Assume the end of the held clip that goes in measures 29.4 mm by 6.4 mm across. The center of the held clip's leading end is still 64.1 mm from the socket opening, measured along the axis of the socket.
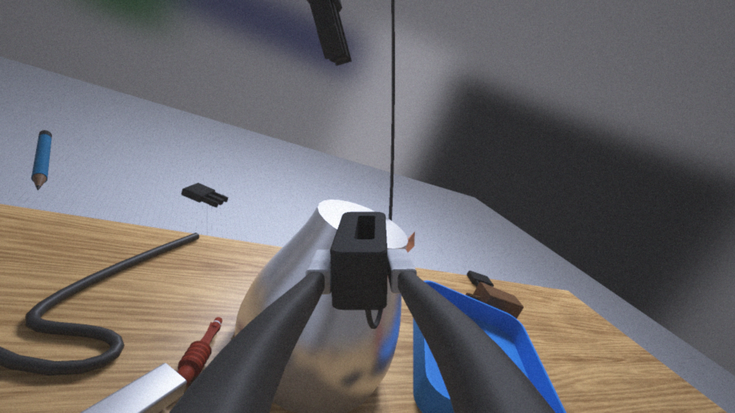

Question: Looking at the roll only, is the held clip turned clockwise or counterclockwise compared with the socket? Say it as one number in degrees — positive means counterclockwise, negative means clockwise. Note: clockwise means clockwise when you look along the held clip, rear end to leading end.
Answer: -2
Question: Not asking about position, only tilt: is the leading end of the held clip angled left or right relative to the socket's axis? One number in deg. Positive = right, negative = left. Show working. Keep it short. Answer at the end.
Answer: Leading end at (339, 60)
10 mm back along its center line: (331, 31)
If it were straight, that would be at (338, 29)
The difference has a component of 7.2 px left
At about 2.82 px/mm, that's 7.2 / 2.82 = 2.6 mm
Its rear end leans asin(2.6 / 10) = 15° that way, so its leading end points right
Final answer: 15
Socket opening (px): (365, 226)
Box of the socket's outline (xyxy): [353, 215, 375, 239]
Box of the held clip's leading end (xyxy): [324, 52, 352, 66]
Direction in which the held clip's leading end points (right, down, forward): [0.26, 0.93, 0.25]
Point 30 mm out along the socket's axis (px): (365, 153)
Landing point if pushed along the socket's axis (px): (343, 227)
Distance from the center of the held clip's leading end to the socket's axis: 9.1 mm
